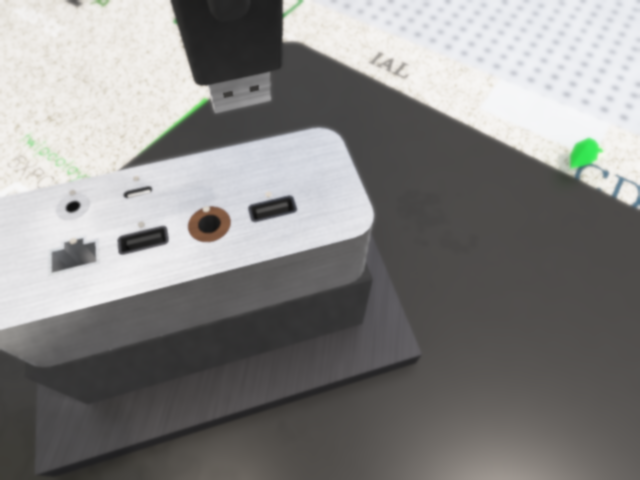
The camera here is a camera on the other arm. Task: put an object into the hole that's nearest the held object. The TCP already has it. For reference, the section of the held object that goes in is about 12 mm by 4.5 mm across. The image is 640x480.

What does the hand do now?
Tilt the object's upper end 2° left and 15° away from the camera, pivoting on its tip. Turn it 2° clockwise, as seen from its upper end. Shift the object 3.0 mm right and 2.7 mm away from the camera. Then guide it straight in.
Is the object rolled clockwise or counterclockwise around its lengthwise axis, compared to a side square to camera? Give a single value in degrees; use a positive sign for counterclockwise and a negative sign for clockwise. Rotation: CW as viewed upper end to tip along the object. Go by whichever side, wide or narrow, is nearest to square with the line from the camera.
8
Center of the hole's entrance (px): [272, 208]
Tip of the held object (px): [240, 98]
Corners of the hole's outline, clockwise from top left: [250, 206], [290, 197], [295, 210], [253, 220]
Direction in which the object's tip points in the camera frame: [-0.09, 0.29, 0.95]
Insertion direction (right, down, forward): [-0.01, 0.52, 0.86]
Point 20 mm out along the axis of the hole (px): [265, 165]
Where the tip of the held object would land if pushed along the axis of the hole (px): [264, 217]
